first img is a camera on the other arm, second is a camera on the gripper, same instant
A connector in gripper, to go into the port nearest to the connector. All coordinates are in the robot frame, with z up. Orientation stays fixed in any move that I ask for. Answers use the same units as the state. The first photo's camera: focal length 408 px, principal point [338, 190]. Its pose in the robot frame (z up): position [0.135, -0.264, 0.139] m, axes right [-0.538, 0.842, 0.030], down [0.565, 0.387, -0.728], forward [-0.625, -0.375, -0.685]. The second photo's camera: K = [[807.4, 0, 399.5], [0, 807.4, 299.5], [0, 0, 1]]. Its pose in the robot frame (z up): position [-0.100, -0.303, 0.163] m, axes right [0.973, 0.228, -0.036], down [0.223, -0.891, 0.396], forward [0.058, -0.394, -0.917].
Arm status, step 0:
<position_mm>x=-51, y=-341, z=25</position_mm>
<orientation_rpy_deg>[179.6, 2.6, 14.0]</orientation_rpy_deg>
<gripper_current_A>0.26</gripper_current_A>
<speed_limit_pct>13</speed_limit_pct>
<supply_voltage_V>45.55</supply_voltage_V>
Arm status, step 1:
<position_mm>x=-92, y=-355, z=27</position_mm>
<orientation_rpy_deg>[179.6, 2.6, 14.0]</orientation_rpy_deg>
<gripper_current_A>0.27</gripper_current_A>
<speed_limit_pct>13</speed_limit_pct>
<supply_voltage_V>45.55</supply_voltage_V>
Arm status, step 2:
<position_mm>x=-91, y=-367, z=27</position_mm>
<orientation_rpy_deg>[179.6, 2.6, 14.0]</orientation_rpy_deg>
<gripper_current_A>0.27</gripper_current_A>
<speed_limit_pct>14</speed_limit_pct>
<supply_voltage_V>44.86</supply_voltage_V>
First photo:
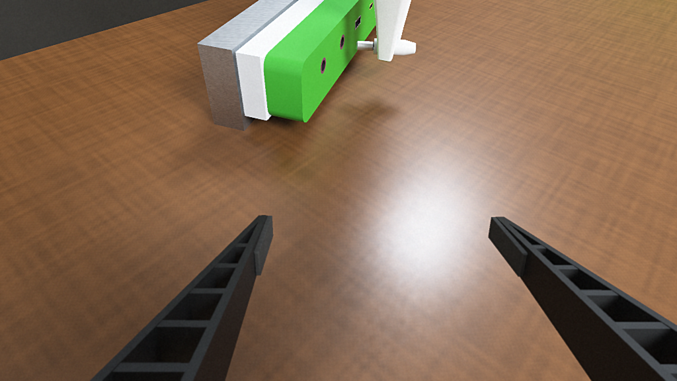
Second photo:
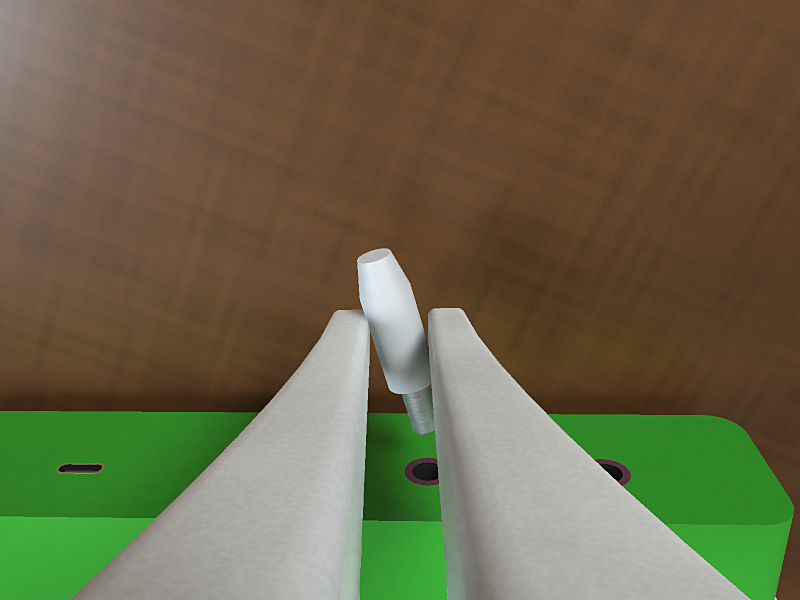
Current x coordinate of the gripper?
-91

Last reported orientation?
[179.6, 2.6, 14.0]
